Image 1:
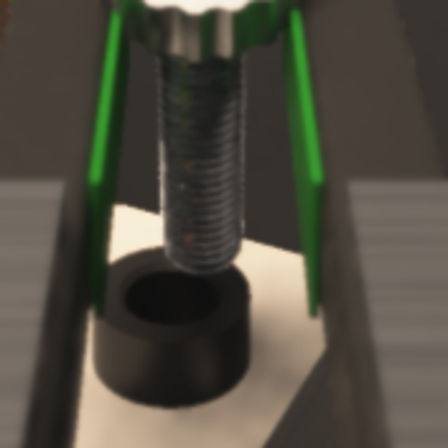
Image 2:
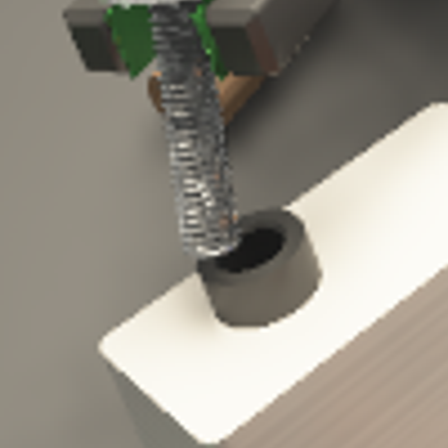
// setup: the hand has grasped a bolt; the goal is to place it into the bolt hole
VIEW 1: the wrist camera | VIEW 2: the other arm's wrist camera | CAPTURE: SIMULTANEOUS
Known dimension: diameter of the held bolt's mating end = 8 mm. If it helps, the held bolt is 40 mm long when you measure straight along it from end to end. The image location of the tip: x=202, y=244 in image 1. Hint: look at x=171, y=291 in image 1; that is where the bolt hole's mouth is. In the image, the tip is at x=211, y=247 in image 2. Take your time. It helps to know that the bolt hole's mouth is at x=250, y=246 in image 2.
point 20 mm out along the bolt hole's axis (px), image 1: x=172, y=104
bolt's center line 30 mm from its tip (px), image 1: x=201, y=21
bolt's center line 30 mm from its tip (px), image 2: x=179, y=25
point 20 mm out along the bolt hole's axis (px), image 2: x=200, y=123
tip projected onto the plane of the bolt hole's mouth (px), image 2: x=218, y=263
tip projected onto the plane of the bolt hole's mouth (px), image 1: x=201, y=268

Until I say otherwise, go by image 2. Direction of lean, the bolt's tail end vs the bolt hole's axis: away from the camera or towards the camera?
away

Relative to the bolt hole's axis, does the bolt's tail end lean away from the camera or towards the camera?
away

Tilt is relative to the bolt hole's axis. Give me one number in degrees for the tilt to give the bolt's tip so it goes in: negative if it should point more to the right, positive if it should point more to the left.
-13°

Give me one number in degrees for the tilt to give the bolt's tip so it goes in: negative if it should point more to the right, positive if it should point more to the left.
-13°

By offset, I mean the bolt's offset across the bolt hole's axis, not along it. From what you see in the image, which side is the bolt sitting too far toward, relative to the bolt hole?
The left

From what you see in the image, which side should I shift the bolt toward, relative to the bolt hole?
The right

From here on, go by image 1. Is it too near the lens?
No

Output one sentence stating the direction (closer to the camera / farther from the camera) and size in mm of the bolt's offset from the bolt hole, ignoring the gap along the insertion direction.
The bolt is 3.7 mm farther from the camera.
